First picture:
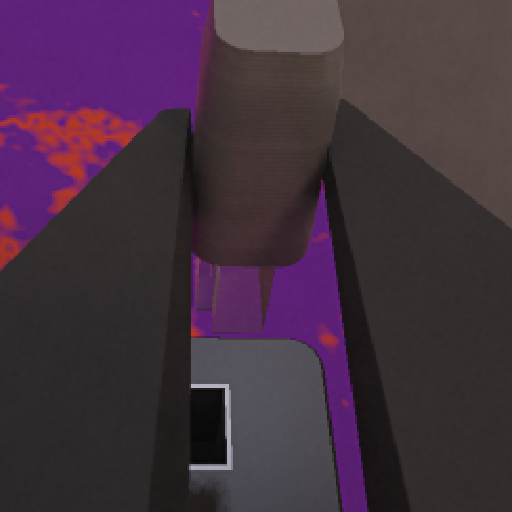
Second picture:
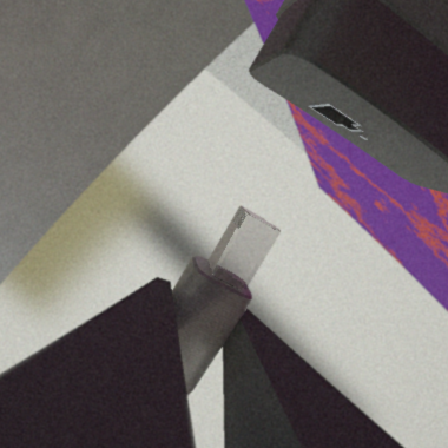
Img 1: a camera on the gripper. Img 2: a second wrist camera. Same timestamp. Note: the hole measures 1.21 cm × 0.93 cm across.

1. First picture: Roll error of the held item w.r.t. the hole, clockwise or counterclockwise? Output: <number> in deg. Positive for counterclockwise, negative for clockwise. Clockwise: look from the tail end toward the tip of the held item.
0

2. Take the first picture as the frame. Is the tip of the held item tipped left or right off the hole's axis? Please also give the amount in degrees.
0°

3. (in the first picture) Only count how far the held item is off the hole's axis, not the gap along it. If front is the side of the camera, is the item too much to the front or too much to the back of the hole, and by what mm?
Too much to the back, 2.8 mm.

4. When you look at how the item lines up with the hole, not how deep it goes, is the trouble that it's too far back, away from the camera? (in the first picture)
Yes

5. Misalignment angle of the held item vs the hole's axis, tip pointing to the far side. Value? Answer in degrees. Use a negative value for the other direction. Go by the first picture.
0
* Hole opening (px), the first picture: (201, 425)
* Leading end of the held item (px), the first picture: (235, 296)
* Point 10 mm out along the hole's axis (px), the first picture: (206, 386)
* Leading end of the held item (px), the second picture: (257, 216)
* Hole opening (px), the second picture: (333, 115)
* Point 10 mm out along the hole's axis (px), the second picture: (311, 155)
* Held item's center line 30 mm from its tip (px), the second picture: (189, 329)
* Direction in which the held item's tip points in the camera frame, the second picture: [0.50, -0.86, -0.11]
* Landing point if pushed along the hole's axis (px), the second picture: (320, 109)
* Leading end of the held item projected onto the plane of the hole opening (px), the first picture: (219, 410)
